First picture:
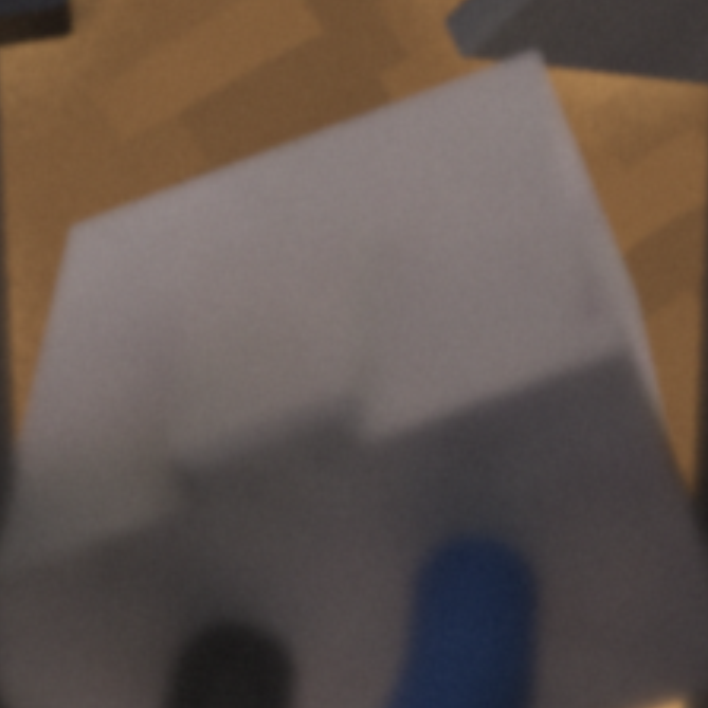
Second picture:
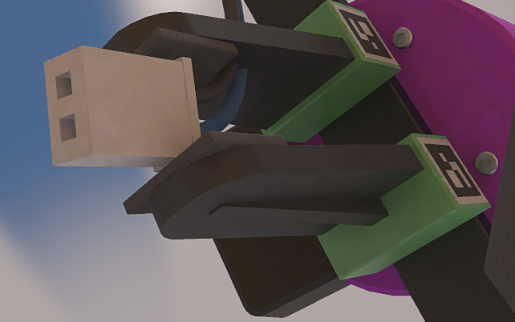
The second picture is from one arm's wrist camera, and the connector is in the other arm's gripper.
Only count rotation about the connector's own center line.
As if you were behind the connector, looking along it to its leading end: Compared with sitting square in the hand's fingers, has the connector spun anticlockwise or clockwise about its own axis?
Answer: Anticlockwise
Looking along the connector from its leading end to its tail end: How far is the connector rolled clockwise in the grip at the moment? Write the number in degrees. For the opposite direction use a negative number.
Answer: 22
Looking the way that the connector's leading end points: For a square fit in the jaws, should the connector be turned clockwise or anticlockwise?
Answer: Clockwise
